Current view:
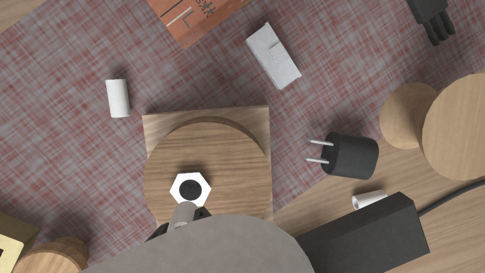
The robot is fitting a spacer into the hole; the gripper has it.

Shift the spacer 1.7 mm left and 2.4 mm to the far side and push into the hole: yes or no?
No. Swing the spacer's tail end 7.7° to the far side, pivoting on its tip. Then make that move, and slide it straight in.

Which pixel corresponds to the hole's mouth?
[190, 190]

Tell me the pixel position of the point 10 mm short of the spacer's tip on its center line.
[184, 222]

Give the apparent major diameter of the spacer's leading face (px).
26

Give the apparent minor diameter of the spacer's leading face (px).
25

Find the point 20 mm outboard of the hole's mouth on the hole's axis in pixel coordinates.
[184, 206]

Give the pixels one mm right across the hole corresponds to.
1.8

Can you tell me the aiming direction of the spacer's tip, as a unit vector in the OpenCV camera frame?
[-0.12, -0.10, 0.99]

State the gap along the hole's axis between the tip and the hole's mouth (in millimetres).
30.4

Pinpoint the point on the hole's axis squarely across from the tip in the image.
[181, 216]

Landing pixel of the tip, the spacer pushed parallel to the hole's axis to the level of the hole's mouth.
[194, 187]

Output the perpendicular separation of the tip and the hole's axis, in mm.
3.0
